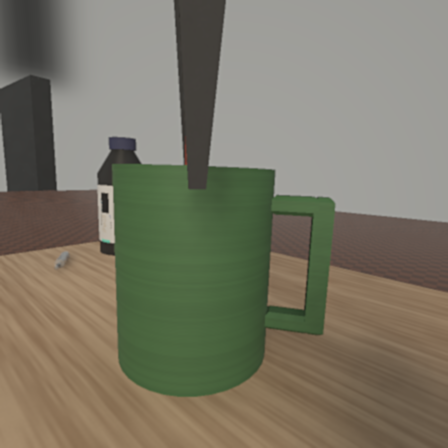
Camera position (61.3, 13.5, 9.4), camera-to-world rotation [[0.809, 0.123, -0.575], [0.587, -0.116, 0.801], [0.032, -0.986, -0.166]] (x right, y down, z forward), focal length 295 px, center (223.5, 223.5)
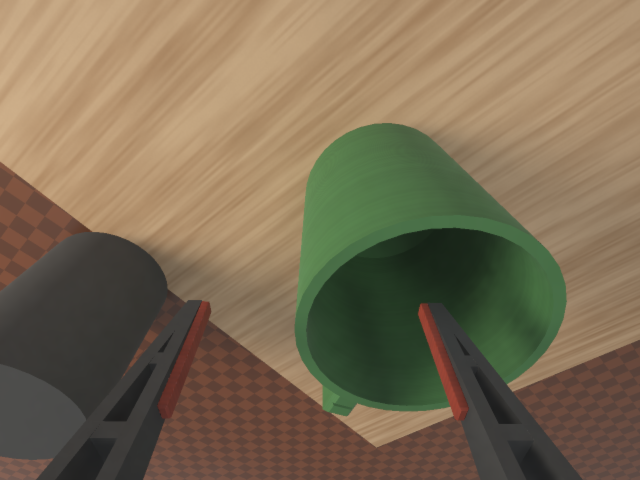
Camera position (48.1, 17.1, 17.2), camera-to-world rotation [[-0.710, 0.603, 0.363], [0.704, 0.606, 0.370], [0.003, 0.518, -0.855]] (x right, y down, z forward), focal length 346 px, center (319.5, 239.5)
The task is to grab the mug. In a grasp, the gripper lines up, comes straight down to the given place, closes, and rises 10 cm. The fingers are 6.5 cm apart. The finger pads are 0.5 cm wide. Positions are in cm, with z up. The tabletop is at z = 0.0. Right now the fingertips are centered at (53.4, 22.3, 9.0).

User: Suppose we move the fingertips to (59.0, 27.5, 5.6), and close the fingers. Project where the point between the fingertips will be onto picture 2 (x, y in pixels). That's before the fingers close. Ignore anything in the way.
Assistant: (309, 375)

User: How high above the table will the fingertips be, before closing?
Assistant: 5.6 cm

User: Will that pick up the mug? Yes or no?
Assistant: No

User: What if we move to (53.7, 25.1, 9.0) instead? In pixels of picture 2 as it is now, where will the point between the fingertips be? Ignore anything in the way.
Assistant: (367, 354)

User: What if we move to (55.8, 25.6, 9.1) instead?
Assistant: (332, 389)

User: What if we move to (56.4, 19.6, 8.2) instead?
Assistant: (195, 296)

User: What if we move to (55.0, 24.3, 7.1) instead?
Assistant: (322, 322)
